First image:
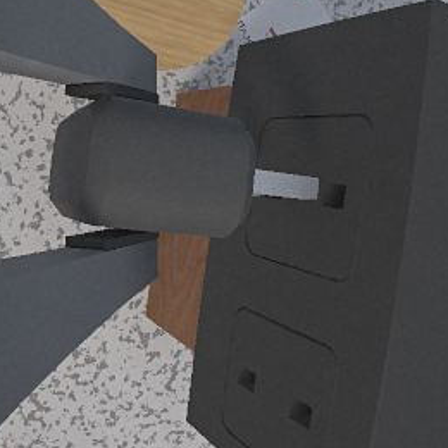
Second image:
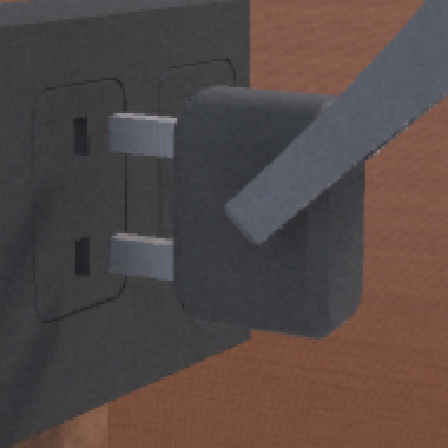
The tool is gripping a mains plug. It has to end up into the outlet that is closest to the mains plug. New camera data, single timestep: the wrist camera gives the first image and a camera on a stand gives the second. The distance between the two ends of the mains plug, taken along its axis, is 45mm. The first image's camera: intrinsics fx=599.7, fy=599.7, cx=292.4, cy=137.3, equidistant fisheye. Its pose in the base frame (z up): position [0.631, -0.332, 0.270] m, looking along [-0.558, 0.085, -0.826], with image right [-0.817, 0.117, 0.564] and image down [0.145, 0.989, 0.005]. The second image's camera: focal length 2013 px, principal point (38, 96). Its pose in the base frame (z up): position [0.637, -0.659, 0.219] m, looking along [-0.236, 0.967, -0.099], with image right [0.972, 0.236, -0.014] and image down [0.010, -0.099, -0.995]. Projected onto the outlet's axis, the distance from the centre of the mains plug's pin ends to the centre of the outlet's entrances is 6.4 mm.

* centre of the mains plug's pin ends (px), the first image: (280, 188)
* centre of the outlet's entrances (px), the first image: (301, 191)
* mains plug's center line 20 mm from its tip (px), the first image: (192, 176)
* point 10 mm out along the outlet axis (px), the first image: (262, 185)
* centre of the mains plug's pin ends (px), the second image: (112, 192)
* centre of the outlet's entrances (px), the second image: (81, 197)
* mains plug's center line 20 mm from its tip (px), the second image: (214, 203)
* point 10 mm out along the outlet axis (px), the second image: (130, 201)
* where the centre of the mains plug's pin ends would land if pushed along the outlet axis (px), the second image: (81, 189)
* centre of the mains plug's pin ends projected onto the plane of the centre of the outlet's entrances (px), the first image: (305, 192)

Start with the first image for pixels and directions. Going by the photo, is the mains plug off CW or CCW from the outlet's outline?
It's off 4° CCW.

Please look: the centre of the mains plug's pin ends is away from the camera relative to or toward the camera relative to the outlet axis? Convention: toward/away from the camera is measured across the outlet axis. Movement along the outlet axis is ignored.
toward

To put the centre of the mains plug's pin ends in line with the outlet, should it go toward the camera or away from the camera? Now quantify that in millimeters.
1 mm away

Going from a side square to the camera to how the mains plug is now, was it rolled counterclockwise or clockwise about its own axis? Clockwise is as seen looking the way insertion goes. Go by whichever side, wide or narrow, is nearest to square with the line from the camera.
counterclockwise

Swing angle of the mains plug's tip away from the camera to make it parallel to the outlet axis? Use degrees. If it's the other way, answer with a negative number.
2

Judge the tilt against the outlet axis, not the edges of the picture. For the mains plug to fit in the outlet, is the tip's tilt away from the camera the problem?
No
